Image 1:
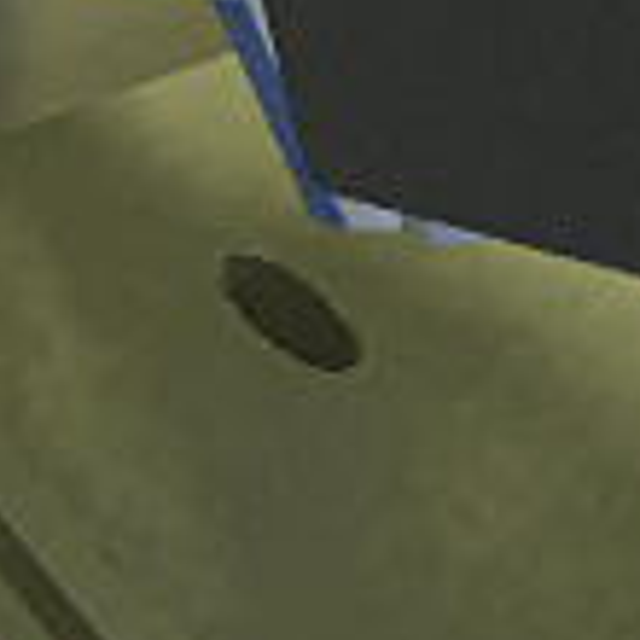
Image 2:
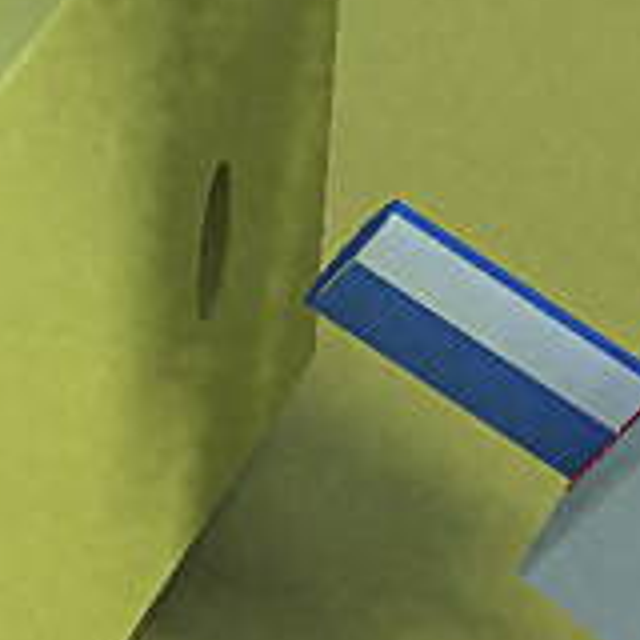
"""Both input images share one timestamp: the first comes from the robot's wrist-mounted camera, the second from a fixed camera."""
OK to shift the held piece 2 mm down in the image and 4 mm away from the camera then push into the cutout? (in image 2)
No. Swing the held piece's tail end 17 deg up in the image and 28 deg towards the camera, pivoting on its tip. Then make that move, and slide it straight in.
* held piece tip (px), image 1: [363, 213]
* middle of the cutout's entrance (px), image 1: [286, 307]
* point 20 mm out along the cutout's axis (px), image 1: [311, 30]
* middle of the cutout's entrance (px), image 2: [215, 243]
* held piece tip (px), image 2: [350, 251]
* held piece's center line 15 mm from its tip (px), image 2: [560, 391]
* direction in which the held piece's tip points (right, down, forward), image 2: [-0.83, -0.55, -0.06]
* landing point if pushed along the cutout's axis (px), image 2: [207, 210]
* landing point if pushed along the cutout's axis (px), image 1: [349, 334]
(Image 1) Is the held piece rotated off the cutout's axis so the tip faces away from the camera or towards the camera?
towards
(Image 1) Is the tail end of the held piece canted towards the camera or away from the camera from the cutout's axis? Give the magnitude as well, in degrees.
away, 18 deg
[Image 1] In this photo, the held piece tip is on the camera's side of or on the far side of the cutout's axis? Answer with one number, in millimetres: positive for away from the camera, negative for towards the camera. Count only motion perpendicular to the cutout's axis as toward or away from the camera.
-2
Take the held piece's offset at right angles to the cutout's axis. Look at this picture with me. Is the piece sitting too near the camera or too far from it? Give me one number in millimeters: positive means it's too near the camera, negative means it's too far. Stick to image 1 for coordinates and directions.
+2 mm
